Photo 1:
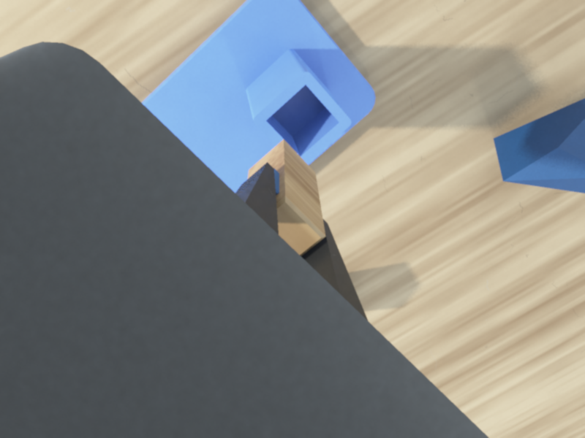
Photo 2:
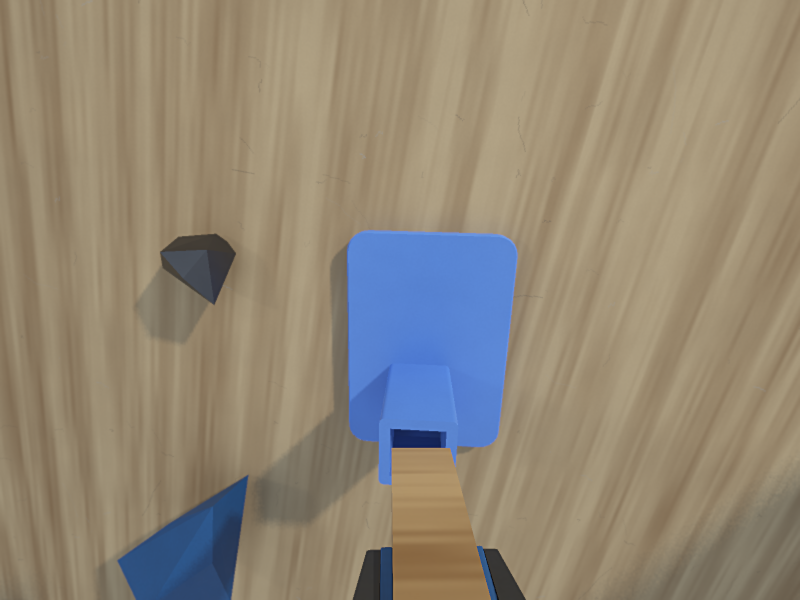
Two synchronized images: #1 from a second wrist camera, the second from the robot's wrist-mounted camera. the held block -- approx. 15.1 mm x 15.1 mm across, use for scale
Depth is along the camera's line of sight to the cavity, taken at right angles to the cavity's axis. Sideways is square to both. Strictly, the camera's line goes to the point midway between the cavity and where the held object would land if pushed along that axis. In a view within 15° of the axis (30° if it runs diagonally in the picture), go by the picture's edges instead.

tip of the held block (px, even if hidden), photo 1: (282, 170)
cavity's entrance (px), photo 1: (303, 121)
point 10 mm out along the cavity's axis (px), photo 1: (307, 130)
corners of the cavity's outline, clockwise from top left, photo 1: (265, 120), (305, 84), (339, 122), (300, 156)
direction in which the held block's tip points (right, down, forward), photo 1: [-0.03, -0.43, 0.90]
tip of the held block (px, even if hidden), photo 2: (420, 471)
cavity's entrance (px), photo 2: (417, 454)
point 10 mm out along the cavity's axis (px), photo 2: (417, 475)
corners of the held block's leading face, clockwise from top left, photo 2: (394, 449), (446, 448), (444, 493), (394, 494)
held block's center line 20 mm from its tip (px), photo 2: (427, 532)
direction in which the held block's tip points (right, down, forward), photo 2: [-0.03, -0.20, 0.98]
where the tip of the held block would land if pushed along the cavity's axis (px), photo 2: (420, 419)
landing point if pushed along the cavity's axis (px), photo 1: (274, 145)
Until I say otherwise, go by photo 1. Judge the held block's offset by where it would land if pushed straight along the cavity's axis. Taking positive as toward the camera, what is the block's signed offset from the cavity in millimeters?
-4 mm
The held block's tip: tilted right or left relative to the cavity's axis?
right
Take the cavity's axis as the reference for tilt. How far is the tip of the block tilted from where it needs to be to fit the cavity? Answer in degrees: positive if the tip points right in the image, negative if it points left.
+5.4°
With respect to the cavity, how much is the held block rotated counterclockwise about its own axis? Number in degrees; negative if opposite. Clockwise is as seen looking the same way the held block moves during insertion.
+0.6
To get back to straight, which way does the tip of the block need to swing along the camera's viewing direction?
Toward the camera
